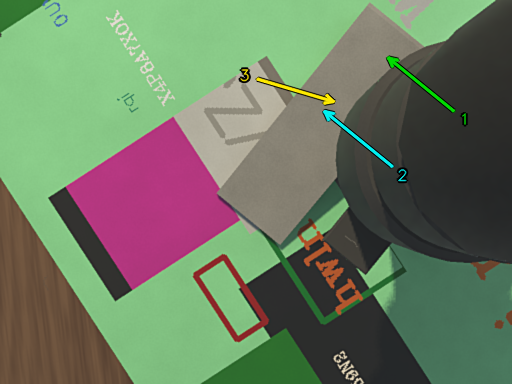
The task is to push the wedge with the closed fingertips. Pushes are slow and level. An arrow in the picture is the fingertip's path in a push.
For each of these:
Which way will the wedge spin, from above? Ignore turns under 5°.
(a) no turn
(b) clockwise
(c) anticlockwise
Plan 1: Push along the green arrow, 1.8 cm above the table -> c
